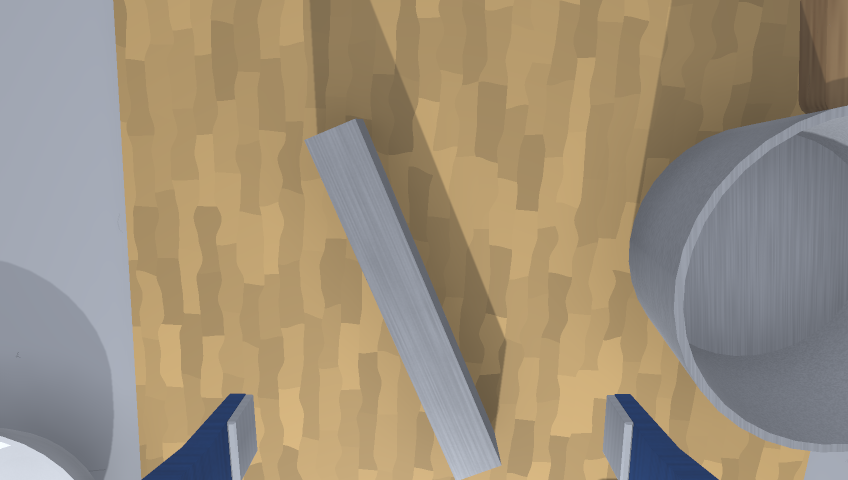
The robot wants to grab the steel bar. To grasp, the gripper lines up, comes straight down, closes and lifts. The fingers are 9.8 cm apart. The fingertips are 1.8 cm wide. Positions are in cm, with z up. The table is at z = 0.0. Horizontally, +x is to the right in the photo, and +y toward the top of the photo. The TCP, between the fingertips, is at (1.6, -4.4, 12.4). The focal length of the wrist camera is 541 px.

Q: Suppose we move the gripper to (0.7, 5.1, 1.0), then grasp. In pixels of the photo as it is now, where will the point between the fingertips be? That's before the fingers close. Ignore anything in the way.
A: (409, 94)

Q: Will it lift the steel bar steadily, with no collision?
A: No.

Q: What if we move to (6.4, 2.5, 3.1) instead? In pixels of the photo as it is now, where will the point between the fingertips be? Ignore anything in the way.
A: (542, 154)

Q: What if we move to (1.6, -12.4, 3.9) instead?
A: (428, 479)

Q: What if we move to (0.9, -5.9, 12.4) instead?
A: (405, 468)

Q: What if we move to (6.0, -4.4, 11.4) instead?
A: (577, 405)

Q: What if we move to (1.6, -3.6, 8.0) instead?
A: (429, 334)
